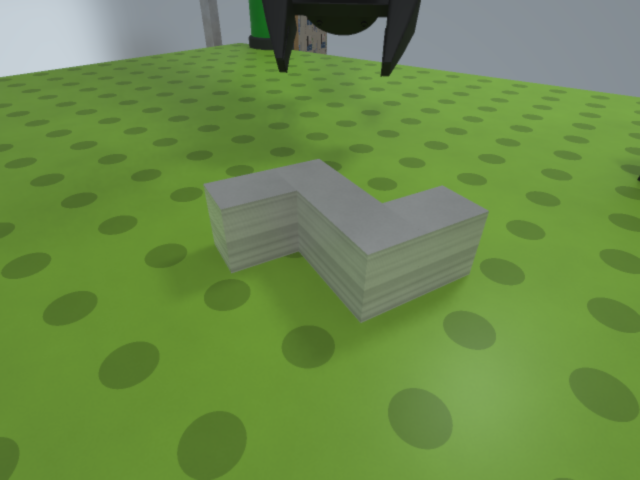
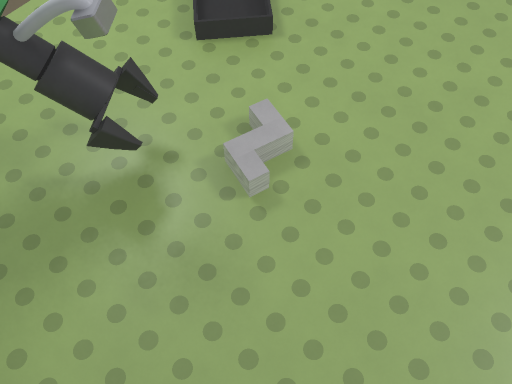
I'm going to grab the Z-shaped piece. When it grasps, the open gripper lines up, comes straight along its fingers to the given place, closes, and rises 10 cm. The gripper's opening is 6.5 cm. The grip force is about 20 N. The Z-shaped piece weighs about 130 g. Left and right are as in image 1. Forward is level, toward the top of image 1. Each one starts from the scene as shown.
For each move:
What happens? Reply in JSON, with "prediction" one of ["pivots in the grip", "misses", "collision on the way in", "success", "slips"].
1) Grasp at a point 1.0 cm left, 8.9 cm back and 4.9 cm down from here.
{"prediction": "slips"}
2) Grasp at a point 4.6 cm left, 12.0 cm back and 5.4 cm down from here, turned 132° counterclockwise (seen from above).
{"prediction": "success"}
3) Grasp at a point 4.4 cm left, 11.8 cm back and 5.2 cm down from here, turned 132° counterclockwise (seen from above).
{"prediction": "success"}
